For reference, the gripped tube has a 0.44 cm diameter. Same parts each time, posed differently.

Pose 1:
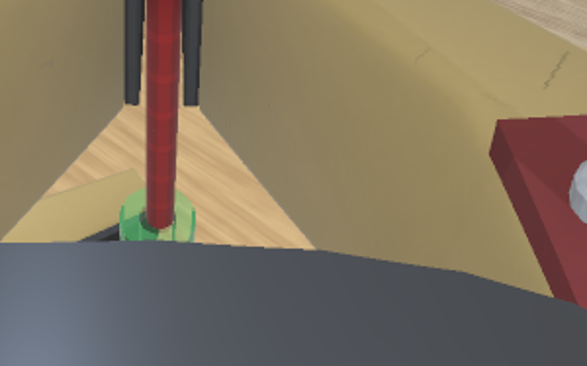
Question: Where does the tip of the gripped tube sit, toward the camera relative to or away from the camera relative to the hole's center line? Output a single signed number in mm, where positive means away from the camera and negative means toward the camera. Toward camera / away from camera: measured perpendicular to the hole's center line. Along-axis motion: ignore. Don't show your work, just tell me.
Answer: +0.1
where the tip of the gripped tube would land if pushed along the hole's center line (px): (160, 217)

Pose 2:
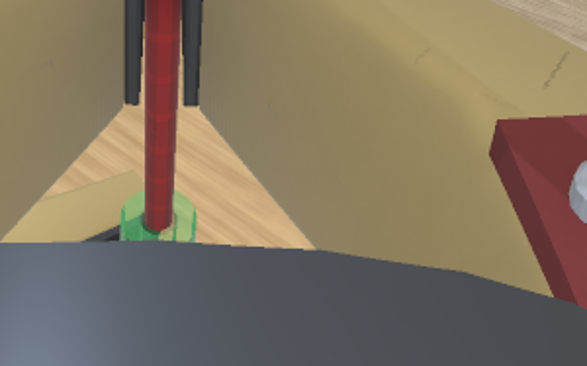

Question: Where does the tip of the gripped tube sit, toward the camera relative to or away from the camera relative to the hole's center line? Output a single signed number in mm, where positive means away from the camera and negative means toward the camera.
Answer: 0.0
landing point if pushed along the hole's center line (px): (158, 219)

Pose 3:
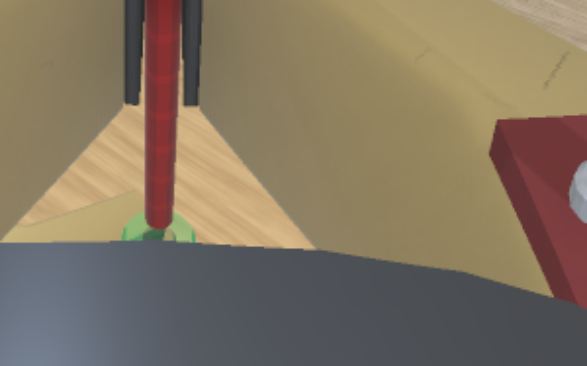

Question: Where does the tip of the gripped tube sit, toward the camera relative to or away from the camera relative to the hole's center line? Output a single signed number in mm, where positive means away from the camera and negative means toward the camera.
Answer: +0.5
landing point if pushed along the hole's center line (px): (158, 237)

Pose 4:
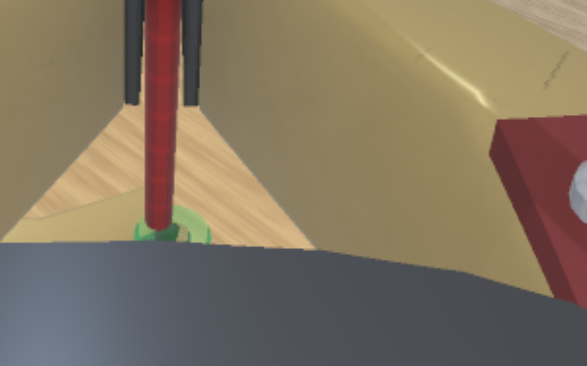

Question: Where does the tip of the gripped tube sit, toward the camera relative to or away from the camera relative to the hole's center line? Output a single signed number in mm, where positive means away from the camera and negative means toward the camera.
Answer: +2.8
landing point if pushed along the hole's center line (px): (158, 222)

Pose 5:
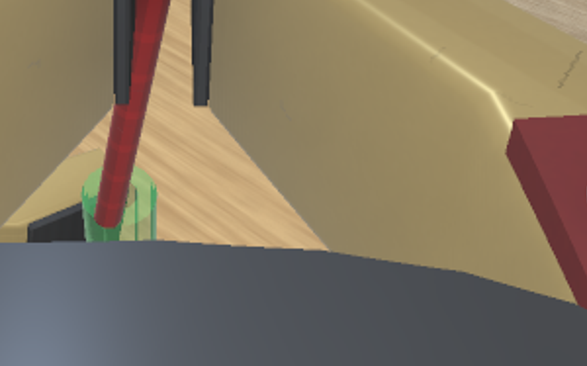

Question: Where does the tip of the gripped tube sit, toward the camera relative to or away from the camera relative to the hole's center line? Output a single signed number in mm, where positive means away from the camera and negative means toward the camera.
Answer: -4.4
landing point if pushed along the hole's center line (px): (108, 217)

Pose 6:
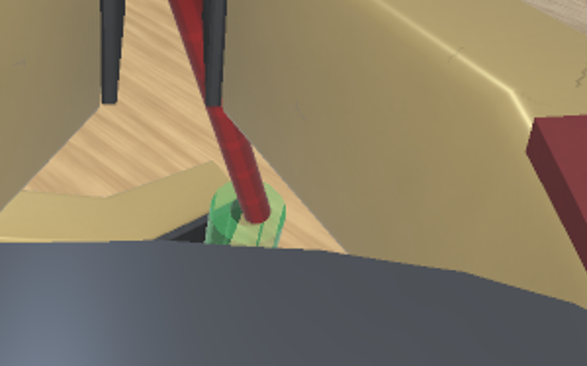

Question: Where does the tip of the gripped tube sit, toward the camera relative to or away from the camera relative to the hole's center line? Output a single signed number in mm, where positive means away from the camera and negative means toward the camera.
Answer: -0.7
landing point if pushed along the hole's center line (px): (256, 215)

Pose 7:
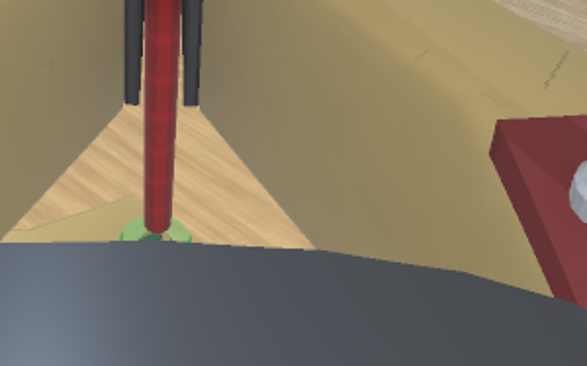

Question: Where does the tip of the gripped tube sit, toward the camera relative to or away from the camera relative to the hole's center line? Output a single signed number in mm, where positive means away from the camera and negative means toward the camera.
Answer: -0.3
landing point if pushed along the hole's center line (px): (156, 246)

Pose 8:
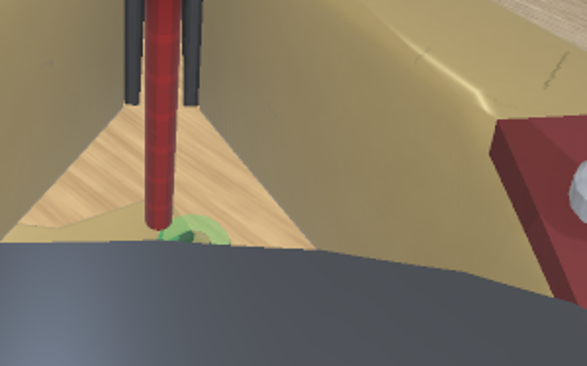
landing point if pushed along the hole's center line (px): (156, 240)
